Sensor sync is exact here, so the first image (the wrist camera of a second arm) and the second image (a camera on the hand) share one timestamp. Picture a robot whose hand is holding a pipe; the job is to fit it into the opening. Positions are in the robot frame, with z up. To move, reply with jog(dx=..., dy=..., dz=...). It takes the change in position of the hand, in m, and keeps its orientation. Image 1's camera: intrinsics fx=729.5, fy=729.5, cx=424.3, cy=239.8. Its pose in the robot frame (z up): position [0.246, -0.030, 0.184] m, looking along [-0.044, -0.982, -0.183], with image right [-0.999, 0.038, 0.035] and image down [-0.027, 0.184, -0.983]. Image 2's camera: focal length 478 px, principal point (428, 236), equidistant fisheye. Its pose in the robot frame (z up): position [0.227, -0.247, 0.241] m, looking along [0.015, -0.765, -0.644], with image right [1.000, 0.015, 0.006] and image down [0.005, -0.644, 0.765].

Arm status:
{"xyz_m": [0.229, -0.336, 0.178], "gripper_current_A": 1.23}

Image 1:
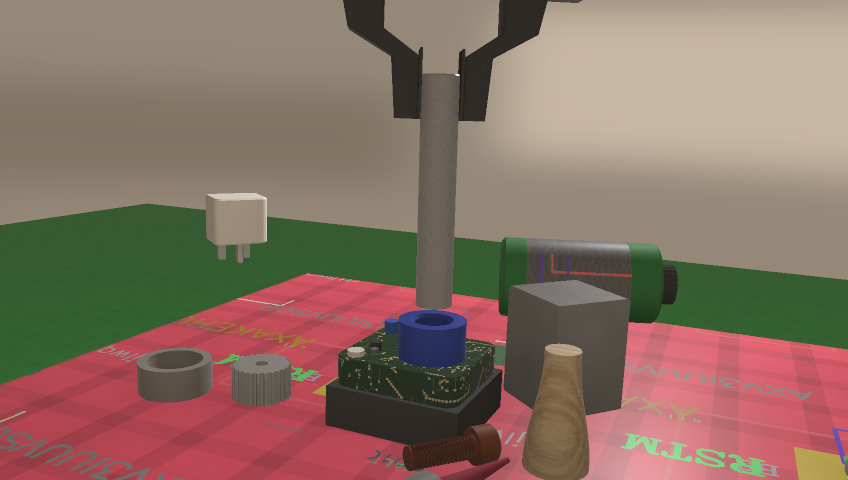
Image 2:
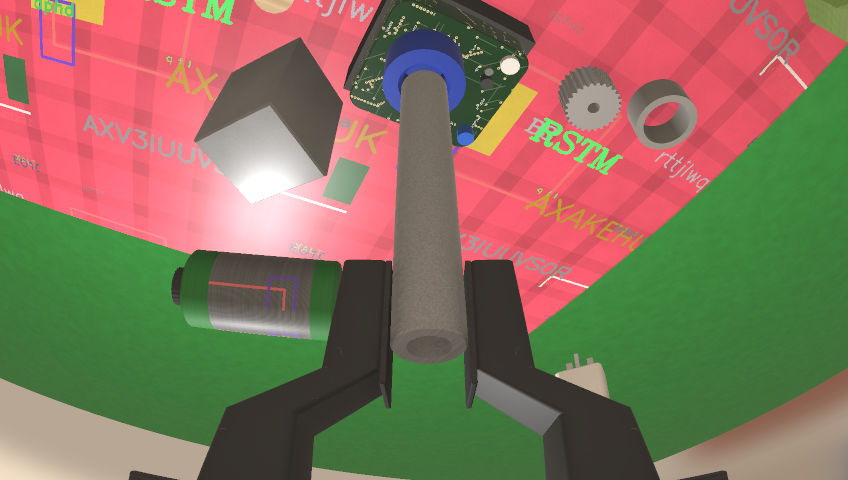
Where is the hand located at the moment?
[0.229, -0.336, 0.178]
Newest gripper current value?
1.23 A
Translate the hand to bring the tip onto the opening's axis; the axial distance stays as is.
jog(dx=0.000, dy=-0.003, dz=0.000)
